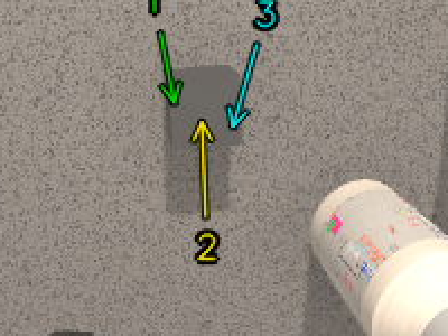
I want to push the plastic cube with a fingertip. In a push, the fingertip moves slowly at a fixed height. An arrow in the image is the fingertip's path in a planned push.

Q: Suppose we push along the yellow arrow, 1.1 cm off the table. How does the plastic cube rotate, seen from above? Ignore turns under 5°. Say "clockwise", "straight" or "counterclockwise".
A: straight
